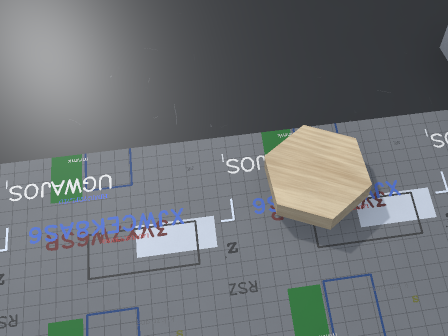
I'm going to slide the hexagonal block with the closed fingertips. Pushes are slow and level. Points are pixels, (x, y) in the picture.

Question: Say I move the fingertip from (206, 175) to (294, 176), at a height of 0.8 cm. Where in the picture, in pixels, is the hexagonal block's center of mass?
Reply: (316, 176)

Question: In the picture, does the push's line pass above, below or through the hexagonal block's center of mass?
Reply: Through it

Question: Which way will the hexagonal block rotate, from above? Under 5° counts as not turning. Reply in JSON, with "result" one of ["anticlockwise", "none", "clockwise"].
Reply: {"result": "none"}
